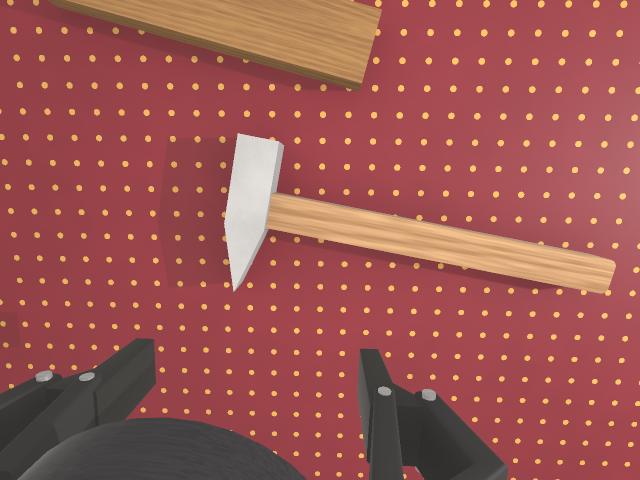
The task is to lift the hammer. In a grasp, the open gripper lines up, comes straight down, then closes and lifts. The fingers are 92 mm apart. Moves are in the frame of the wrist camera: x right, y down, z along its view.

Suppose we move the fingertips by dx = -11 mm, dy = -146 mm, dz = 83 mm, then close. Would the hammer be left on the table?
Yes.
